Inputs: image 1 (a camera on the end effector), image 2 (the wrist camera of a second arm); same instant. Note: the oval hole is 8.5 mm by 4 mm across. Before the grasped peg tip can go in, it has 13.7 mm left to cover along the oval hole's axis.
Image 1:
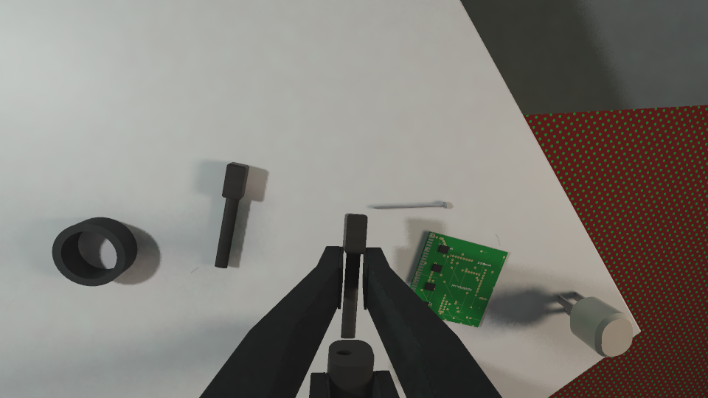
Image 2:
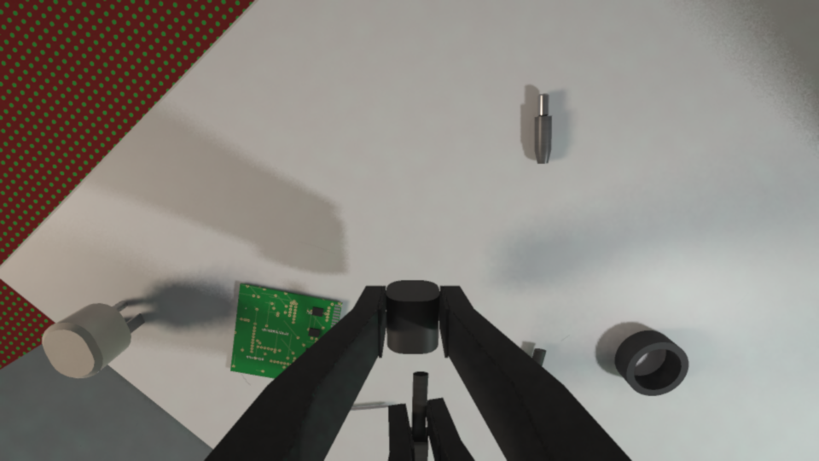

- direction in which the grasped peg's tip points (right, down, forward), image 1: [-0.07, 1.00, 0.00]
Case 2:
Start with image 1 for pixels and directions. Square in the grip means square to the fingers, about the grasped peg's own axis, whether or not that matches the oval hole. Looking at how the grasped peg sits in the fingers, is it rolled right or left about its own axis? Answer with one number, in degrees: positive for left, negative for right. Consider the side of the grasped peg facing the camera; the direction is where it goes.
-8.1
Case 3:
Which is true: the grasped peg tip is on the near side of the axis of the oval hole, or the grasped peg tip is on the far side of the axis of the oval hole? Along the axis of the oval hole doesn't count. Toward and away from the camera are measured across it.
near side
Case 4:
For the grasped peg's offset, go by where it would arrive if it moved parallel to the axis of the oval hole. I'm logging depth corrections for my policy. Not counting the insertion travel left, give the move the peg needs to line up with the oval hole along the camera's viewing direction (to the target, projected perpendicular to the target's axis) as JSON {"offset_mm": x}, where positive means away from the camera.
{"offset_mm": 6.6}
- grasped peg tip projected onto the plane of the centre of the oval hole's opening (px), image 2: x=421, y=348
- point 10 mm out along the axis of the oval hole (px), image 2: x=420, y=358
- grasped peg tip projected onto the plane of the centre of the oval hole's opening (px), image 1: x=345, y=360
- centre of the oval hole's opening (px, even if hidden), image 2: x=420, y=340
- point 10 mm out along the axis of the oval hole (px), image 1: x=345, y=336
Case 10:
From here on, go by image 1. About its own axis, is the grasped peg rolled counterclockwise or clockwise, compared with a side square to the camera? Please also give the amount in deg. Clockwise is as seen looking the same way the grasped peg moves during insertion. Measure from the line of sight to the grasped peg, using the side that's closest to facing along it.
9.0 degrees counterclockwise
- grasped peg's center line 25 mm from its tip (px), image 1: x=351, y=289
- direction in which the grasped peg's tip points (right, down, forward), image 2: [0.02, -0.89, -0.45]
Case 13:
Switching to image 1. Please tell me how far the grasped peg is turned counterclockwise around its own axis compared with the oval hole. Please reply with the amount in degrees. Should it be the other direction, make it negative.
-0.7
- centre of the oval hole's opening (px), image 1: x=344, y=352
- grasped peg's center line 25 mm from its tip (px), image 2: x=419, y=409
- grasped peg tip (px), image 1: x=347, y=337
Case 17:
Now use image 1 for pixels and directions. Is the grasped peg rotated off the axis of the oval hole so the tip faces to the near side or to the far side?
near side
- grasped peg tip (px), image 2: x=420, y=373
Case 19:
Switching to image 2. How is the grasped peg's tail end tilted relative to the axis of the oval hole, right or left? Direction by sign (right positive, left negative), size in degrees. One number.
-1.3
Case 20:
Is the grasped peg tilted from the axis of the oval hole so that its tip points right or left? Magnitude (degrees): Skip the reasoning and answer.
1.3 degrees right
